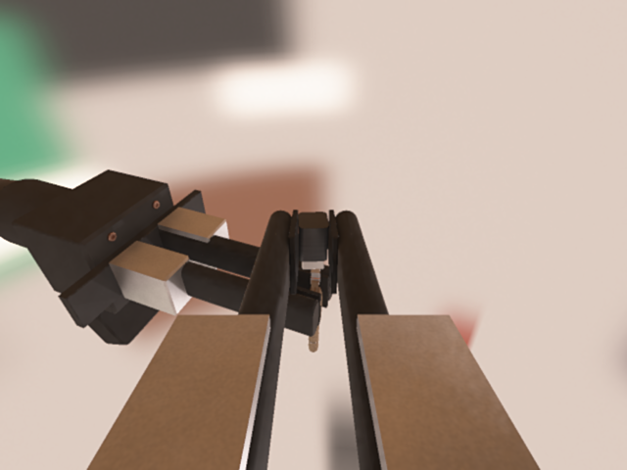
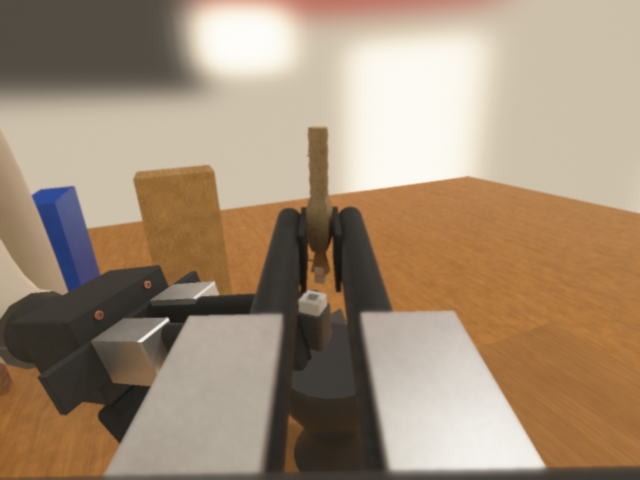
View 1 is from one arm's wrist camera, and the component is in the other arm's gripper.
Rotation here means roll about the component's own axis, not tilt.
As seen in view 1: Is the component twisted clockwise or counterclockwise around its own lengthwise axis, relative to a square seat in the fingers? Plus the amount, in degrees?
Counterclockwise, 18 degrees
